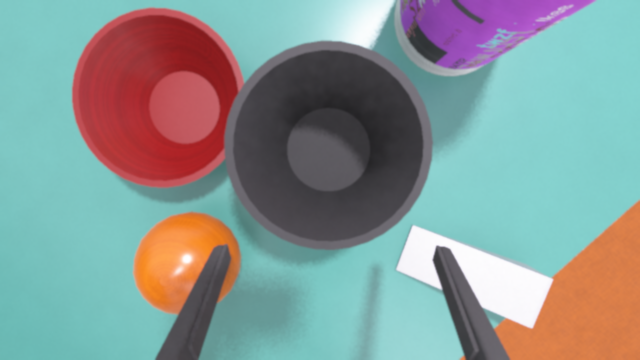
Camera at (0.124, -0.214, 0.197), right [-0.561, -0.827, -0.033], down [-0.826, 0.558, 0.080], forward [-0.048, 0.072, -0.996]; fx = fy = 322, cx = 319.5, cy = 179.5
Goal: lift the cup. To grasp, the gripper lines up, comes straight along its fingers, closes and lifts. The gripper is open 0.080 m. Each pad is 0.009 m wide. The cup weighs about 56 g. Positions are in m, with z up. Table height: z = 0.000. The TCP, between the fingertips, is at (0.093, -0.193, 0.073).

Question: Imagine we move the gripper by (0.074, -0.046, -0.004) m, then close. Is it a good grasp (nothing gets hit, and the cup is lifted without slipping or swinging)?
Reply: No
